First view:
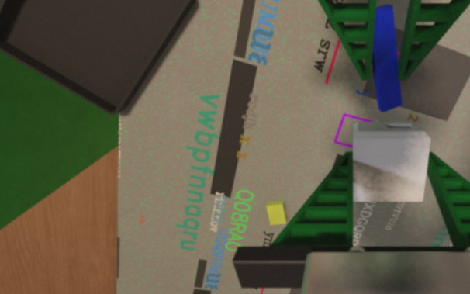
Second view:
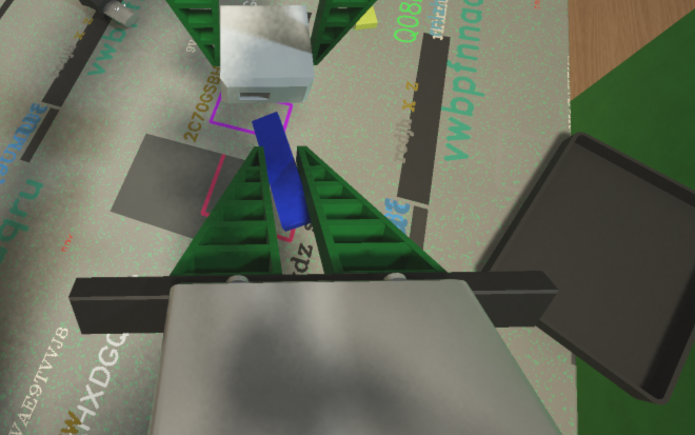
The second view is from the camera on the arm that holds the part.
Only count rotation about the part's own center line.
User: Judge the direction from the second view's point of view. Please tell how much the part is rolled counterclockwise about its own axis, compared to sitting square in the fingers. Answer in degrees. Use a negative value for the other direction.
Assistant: 20.9
